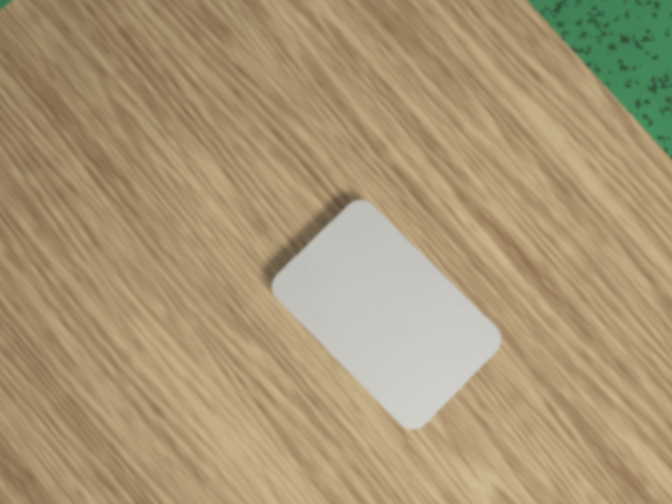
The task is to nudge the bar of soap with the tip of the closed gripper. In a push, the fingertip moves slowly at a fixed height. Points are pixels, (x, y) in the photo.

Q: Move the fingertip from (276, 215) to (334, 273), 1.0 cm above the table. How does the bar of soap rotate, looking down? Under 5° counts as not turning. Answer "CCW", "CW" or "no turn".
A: no turn
